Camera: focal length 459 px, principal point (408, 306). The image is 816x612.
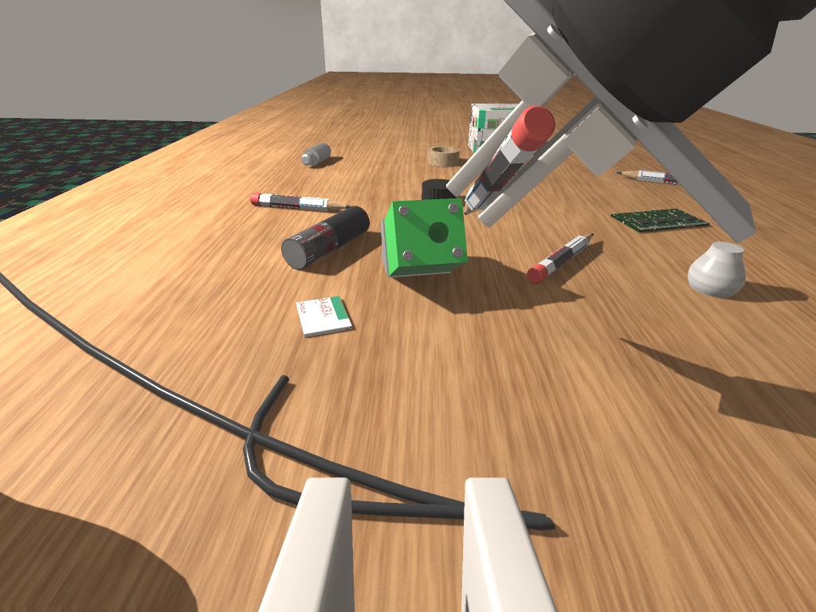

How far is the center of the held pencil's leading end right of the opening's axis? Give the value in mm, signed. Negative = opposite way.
6.0
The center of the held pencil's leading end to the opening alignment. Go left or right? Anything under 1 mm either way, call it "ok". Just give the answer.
left
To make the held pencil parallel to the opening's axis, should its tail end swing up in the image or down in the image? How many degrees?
down, 2°
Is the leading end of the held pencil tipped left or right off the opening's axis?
right
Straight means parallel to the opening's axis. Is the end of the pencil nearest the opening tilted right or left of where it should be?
right
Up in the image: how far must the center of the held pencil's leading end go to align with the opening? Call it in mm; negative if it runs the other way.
-2.7
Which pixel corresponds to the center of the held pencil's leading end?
(465, 213)
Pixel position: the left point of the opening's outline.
(428, 232)
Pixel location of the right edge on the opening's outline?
(449, 232)
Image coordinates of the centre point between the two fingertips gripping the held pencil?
(476, 195)
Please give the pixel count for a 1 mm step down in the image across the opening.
1.9
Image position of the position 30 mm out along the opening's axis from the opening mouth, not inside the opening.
(453, 219)
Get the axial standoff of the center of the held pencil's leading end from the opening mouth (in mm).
29.9 mm
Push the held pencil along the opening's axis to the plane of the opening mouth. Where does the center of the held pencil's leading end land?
(449, 227)
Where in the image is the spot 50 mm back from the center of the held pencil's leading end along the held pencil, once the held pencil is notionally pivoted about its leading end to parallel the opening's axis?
(503, 179)
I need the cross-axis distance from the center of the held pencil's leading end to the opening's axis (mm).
6.6 mm
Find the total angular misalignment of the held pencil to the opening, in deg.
4°
